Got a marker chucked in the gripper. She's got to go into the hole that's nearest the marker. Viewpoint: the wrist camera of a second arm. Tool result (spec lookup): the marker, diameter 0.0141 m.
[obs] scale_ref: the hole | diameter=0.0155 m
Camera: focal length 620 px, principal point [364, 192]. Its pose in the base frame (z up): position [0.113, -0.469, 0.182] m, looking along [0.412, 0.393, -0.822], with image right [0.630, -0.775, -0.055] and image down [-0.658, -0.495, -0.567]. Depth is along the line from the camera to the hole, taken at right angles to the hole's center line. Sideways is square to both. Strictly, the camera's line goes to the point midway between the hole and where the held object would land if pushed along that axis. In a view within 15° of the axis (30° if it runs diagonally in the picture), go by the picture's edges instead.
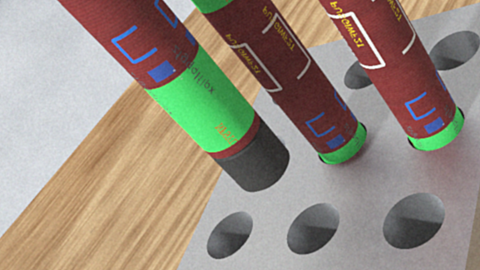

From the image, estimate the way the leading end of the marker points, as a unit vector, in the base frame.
[0.18, -0.35, -0.92]
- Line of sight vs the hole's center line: 49°
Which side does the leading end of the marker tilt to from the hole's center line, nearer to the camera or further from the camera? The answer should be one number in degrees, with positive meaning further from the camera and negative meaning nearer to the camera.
2
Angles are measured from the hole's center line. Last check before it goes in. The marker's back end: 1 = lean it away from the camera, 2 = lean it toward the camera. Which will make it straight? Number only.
1
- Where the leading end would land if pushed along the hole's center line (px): [308, 214]
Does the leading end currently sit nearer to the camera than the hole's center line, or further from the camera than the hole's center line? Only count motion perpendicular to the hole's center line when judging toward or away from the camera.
Further
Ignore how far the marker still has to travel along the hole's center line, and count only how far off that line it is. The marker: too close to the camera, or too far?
Too far
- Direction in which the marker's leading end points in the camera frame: [0.44, 0.58, 0.69]
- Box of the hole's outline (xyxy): [286, 202, 339, 254]
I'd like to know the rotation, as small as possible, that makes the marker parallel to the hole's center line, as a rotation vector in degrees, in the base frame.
[-2, -1, 0]
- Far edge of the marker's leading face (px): [256, 159]
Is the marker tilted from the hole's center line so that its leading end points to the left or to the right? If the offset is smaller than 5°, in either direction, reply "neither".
neither
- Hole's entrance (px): [312, 228]
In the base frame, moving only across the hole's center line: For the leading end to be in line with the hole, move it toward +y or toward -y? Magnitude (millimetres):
-y, 4 mm
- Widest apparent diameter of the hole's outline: 62 px
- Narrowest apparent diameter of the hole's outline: 40 px
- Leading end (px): [266, 170]
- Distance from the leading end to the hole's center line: 5 mm
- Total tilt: 2°
